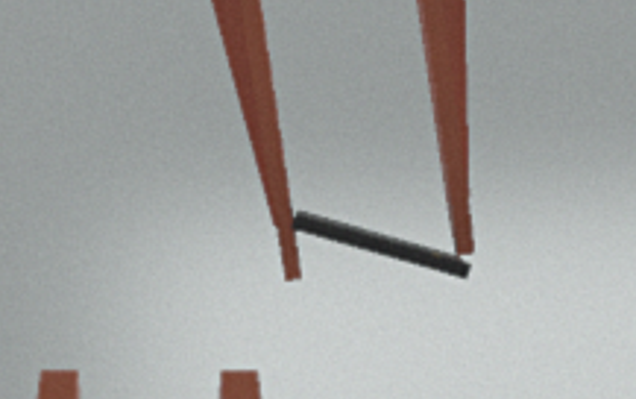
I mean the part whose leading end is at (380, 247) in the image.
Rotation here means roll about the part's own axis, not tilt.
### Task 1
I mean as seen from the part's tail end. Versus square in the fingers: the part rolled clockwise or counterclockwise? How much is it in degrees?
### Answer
Counterclockwise, 24.6°

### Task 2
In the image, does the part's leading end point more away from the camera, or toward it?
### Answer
Toward

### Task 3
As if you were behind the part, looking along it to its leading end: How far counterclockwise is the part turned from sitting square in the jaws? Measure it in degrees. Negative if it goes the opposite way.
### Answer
24.6
